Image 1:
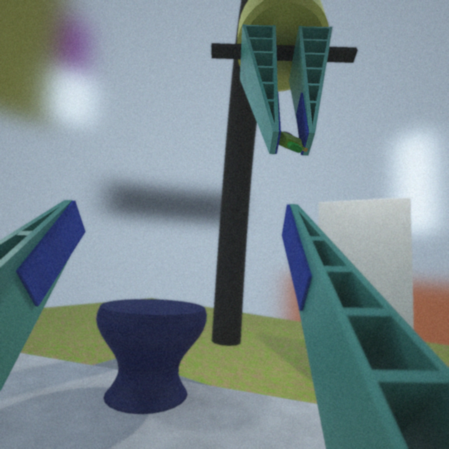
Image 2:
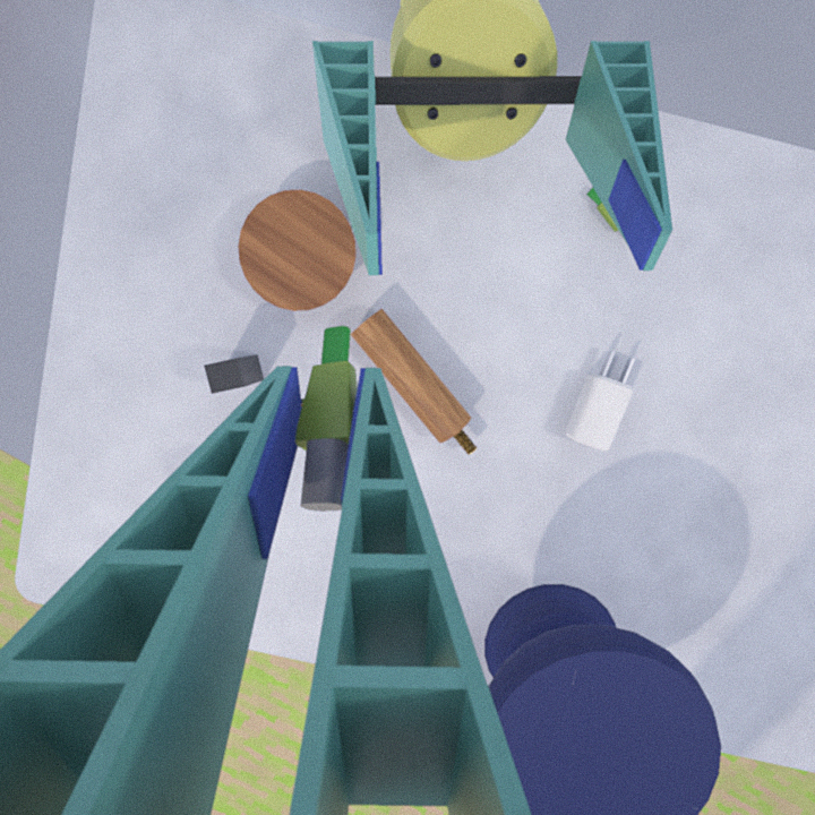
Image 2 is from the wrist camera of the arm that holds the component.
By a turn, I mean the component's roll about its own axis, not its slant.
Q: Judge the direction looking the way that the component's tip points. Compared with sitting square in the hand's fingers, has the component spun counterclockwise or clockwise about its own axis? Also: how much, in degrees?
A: Counterclockwise, 18°
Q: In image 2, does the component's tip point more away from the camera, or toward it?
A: Away
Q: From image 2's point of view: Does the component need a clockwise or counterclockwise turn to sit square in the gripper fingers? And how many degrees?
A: Clockwise, 18°
